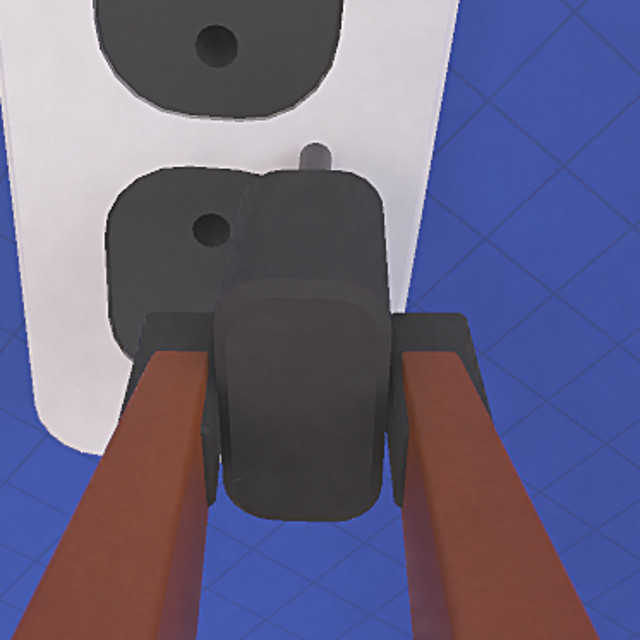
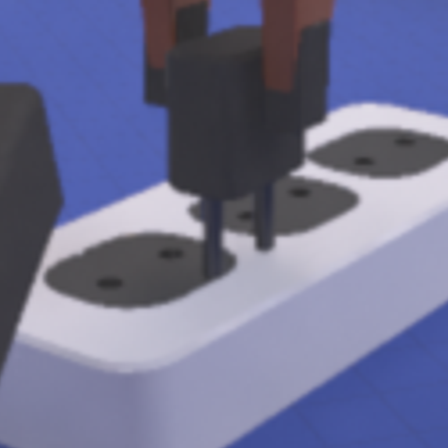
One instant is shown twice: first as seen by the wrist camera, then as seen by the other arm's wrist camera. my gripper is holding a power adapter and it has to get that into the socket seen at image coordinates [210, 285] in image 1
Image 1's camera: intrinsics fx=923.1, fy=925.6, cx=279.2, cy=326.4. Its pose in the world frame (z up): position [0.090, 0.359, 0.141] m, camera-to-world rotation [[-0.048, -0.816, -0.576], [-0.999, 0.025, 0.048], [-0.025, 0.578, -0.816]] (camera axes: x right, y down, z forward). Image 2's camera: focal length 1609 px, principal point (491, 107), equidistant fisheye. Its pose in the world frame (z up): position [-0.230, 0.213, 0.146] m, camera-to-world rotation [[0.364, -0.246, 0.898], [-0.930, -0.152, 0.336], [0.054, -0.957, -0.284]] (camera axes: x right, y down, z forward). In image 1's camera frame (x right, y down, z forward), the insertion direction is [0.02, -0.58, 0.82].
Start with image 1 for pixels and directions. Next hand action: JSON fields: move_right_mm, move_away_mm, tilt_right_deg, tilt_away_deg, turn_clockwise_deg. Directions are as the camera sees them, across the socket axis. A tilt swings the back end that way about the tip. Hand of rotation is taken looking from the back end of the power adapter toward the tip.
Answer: {"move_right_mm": -14.6, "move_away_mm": 13.1, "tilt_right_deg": 2, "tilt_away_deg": 2, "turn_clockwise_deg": 5}
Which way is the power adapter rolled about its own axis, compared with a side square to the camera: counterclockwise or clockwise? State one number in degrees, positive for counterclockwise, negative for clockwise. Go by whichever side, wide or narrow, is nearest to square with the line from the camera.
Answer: 3
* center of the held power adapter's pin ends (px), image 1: (315, 218)
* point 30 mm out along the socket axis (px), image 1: (189, 416)
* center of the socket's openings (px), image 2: (141, 268)
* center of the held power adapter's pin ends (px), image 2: (239, 263)
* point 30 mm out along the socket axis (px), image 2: (138, 122)
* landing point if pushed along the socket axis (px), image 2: (239, 265)
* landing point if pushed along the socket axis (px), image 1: (315, 217)
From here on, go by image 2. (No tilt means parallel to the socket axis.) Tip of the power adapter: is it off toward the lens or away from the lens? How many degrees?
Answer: Toward the lens, 3°
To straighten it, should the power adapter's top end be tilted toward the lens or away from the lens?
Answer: Toward the lens, 3 degrees.
